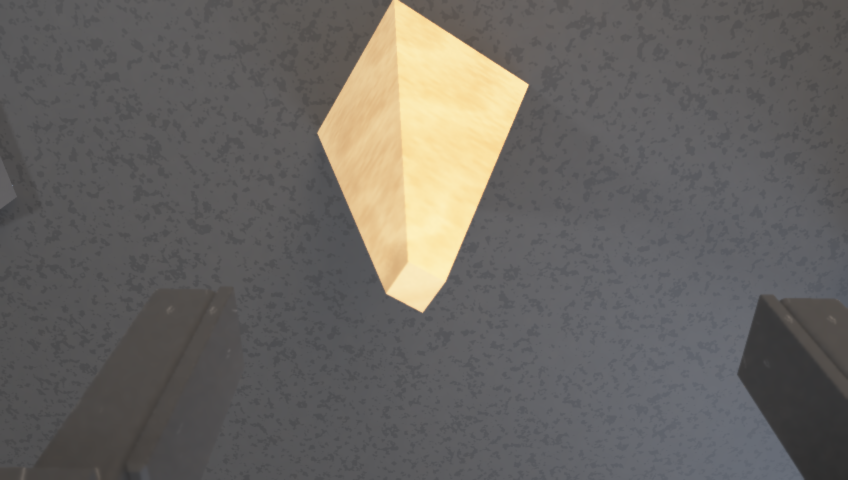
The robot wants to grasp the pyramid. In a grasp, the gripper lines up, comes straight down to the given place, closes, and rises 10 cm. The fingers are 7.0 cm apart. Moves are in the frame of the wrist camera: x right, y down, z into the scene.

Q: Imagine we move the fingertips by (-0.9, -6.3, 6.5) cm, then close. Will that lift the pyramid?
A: No
